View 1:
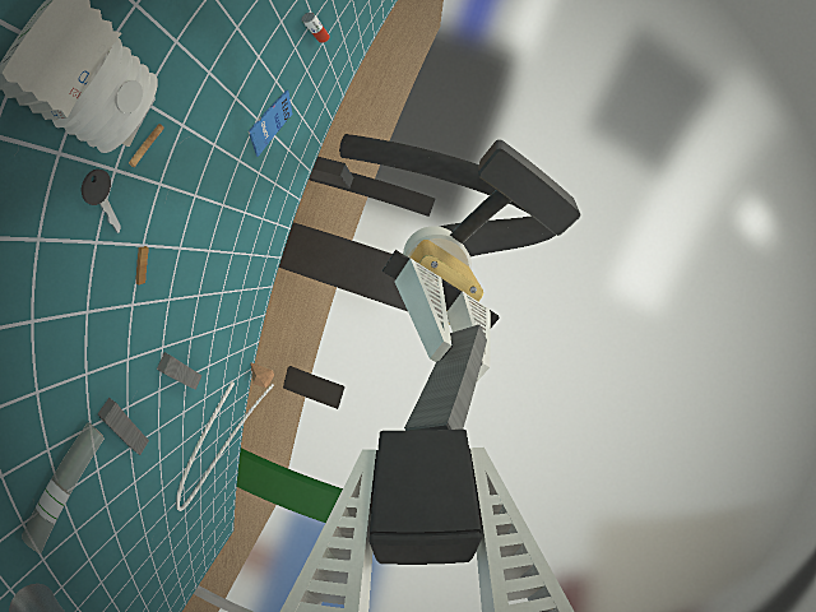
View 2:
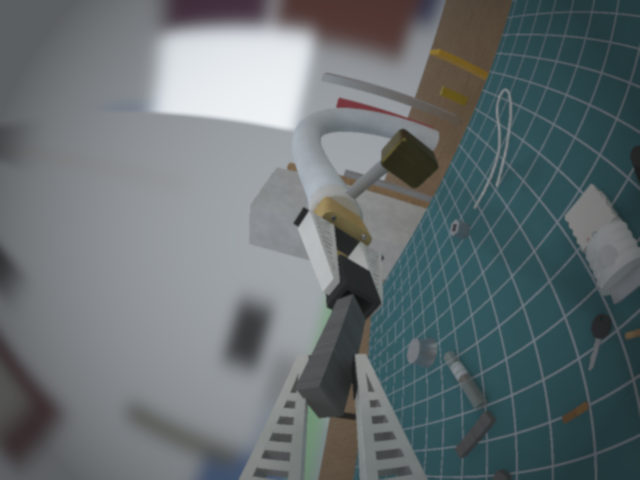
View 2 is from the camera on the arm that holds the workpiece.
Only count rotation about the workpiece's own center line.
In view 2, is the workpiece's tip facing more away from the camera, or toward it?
Away
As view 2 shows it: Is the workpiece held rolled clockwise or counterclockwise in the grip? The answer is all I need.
Counterclockwise
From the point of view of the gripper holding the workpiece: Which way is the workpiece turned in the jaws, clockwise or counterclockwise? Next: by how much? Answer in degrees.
27° counterclockwise
